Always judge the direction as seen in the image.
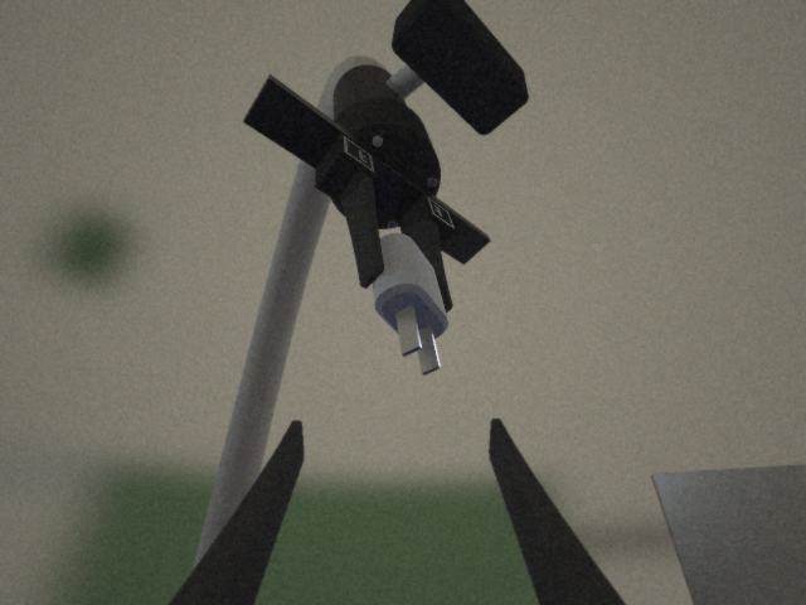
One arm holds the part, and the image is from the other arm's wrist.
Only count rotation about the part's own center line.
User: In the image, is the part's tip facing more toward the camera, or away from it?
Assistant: toward

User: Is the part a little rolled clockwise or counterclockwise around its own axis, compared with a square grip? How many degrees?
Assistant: 19 degrees clockwise
